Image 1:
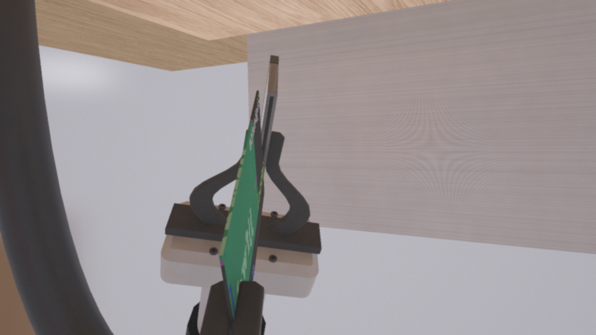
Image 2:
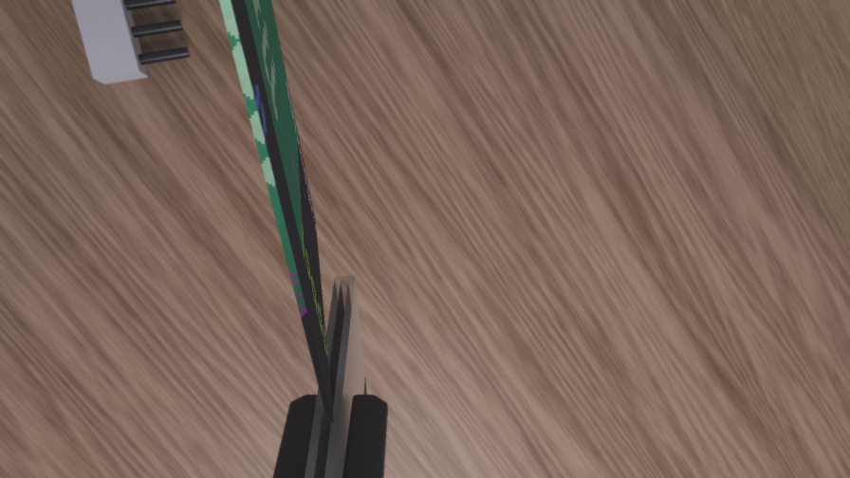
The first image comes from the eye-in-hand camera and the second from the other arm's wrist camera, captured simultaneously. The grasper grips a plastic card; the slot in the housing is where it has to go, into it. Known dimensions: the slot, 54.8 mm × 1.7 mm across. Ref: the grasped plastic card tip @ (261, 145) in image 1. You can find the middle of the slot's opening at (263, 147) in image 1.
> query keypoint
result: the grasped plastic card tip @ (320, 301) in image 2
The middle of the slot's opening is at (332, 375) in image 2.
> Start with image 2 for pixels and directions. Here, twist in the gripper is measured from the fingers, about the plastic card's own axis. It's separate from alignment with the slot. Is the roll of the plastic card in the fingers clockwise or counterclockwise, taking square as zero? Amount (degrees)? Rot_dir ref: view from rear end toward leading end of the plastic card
0 deg
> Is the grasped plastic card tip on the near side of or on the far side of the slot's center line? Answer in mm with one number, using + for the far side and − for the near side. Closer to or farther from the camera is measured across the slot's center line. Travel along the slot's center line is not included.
8.5
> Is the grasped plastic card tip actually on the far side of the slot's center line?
yes
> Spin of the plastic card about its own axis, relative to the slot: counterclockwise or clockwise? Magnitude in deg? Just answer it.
counterclockwise, 10 deg
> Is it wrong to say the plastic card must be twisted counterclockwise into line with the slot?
Yes
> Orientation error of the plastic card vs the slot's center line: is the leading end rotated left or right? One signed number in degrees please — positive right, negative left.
2
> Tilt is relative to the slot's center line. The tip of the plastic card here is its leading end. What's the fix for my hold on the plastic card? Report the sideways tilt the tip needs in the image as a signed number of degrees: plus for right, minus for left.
-2°
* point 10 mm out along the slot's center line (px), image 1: (262, 159)
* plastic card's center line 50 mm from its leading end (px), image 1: (247, 226)
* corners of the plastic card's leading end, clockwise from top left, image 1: (256, 93), (259, 93), (264, 189), (262, 189)
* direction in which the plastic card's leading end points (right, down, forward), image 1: [0.01, -0.60, 0.80]
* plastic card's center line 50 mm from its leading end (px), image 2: (262, 34)
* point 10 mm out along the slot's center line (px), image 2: (326, 340)
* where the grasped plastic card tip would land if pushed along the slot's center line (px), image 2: (327, 343)
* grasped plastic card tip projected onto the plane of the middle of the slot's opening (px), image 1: (262, 132)
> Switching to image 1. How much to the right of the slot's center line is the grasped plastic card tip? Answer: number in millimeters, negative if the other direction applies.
-1.3
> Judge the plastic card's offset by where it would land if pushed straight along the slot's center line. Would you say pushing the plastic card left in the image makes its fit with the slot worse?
Yes
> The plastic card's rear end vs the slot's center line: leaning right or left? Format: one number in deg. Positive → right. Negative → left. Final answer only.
-2
